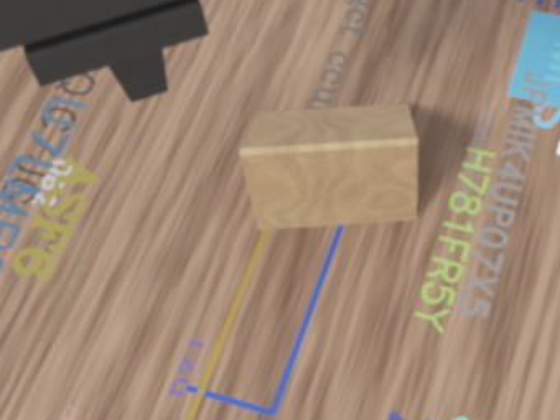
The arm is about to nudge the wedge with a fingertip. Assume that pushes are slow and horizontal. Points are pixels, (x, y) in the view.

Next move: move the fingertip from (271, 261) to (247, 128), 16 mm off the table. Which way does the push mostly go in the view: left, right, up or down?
up

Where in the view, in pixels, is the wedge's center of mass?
(333, 158)

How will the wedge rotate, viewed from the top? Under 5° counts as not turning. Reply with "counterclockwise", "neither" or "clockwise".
clockwise
